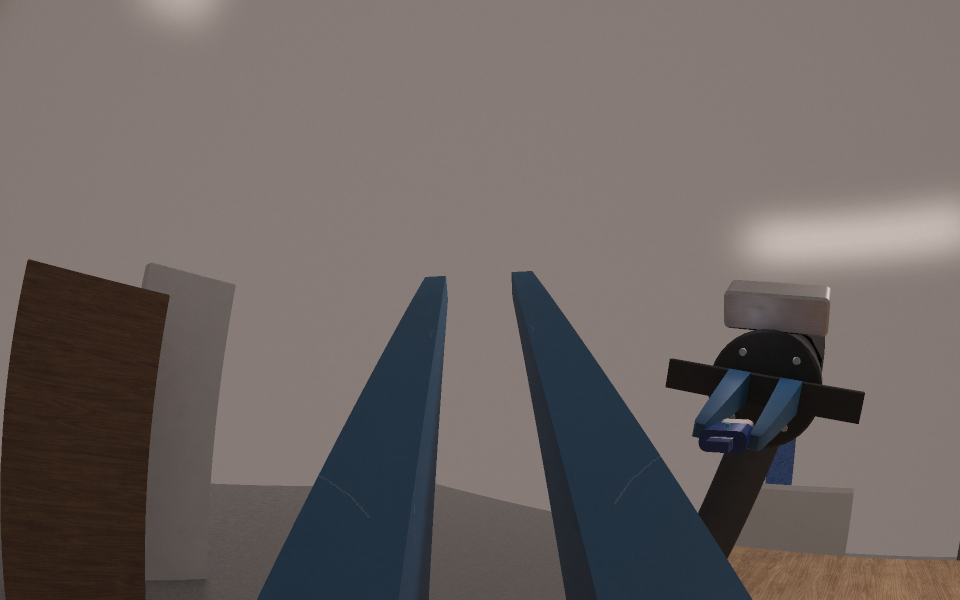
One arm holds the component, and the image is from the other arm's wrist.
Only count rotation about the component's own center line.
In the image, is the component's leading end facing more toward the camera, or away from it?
toward
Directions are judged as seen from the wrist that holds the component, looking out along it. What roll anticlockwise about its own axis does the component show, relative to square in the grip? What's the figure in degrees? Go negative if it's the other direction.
-9
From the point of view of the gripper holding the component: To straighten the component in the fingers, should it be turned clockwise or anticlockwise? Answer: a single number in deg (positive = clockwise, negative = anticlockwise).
-9
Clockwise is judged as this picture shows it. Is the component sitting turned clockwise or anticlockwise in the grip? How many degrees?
anticlockwise, 9°
